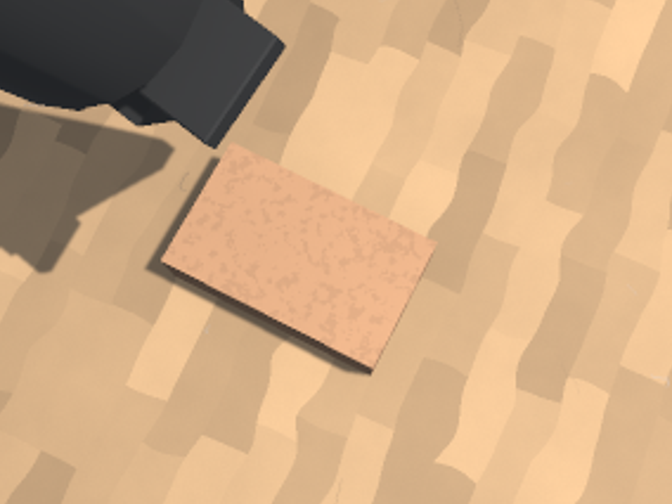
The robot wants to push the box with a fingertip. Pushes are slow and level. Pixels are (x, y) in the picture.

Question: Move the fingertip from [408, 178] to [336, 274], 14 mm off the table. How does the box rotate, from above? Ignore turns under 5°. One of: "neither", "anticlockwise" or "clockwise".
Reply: clockwise

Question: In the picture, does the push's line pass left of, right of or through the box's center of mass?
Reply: Right of it

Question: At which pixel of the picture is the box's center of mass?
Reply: [301, 259]

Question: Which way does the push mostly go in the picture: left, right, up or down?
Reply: down
